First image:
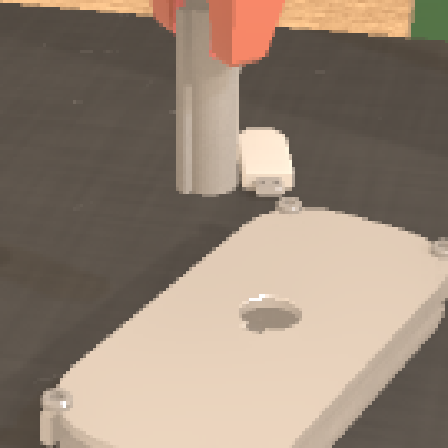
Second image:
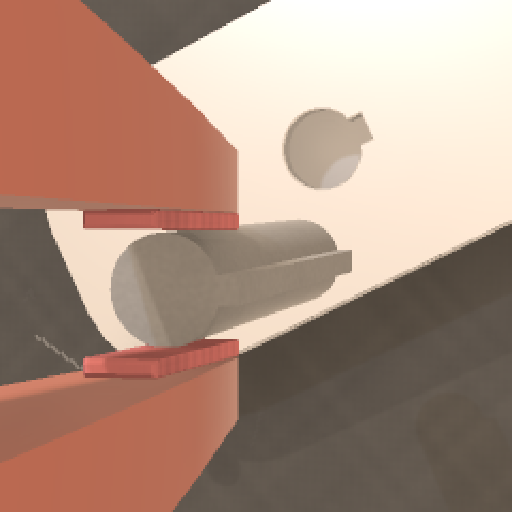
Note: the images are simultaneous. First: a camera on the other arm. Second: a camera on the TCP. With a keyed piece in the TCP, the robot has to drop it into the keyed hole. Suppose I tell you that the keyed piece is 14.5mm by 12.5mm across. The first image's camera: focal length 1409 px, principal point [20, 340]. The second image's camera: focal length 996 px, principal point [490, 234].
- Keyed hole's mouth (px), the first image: [270, 312]
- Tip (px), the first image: [210, 183]
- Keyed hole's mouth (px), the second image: [321, 149]
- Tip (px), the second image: [299, 260]
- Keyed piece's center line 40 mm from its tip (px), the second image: [177, 287]
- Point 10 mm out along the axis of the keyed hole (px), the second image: [302, 145]
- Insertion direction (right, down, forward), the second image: [0.16, -0.02, 0.99]
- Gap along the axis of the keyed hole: 27 mm
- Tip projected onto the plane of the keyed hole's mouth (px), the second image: [352, 253]
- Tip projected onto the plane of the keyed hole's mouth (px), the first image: [206, 284]
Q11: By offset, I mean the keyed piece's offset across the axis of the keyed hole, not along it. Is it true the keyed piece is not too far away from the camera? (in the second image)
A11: Yes
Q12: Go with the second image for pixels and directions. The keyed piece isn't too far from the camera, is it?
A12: No, it isn't.
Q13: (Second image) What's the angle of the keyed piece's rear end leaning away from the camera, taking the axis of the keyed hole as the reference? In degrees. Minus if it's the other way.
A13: -1
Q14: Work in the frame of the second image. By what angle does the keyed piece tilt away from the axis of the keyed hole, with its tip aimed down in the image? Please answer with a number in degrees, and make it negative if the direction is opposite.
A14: -1
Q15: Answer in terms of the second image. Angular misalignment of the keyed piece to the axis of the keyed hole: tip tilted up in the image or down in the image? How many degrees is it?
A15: Up, 1°
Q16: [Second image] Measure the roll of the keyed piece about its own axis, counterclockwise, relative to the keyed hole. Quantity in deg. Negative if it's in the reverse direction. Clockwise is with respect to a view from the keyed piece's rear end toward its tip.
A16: -25
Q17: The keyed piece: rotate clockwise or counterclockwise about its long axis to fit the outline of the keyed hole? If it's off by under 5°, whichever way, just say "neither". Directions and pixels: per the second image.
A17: Counterclockwise
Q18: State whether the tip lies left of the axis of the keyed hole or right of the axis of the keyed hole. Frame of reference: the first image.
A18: Left
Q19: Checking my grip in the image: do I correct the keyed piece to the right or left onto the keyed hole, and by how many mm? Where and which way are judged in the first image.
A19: Right, 15 mm
